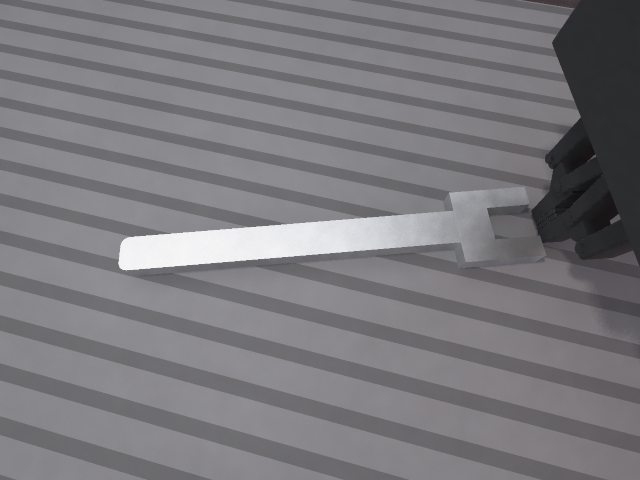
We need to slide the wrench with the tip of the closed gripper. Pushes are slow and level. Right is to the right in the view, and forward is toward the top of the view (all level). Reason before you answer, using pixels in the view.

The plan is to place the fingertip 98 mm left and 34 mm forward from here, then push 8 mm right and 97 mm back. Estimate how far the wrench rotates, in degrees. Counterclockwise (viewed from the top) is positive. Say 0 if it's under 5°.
Center of mass: (348, 238)
Path: (354, 168) to (379, 352)
Looking along the push, its line passes 8 mm left of the center of mass.
Pushing on the left turns it clockwise.
Answer: -30
